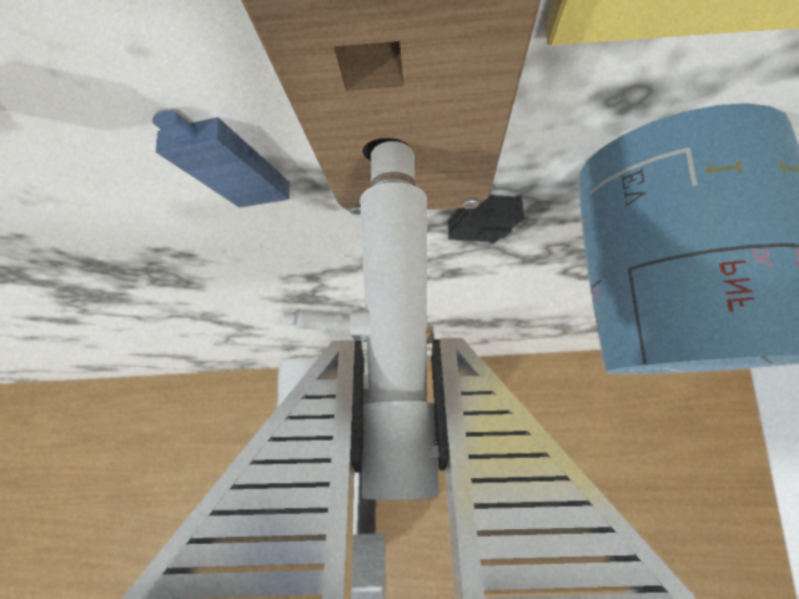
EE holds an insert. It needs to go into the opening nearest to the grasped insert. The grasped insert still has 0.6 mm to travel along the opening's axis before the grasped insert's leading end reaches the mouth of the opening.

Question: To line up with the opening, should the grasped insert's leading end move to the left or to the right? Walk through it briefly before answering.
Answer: Tip at [392, 154], opening at [386, 151]
Gap along the axis ≈ 0.6 mm
Pushed straight in, it lands at [392, 152]
Its miss has a component of 5.9 px to the right
Scale that way ≈ 4.33 px/mm
Offset = 5.9 / 4.33 = 1.4 mm
Answer: left
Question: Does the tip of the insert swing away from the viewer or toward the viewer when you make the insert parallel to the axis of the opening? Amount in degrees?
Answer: 5° toward
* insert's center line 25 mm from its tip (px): [394, 253]
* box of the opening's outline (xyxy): [362, 137, 410, 164]
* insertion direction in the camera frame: [-0.03, -0.97, 0.23]
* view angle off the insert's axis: 54°
